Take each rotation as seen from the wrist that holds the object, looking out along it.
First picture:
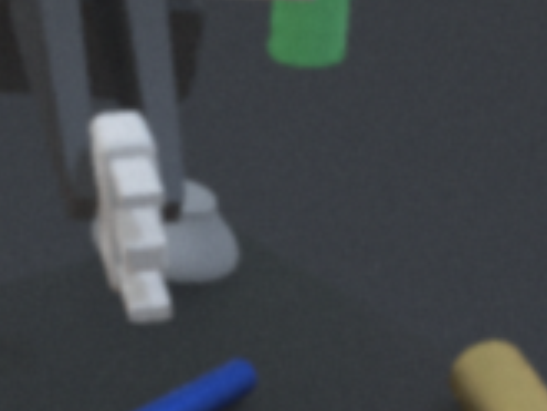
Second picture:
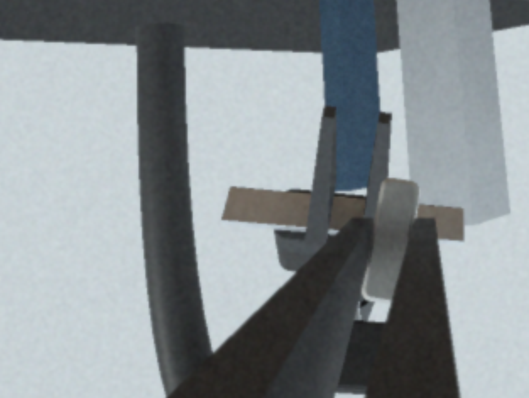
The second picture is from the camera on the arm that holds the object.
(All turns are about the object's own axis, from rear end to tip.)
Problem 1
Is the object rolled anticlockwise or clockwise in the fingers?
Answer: clockwise

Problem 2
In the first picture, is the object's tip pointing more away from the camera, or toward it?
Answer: toward
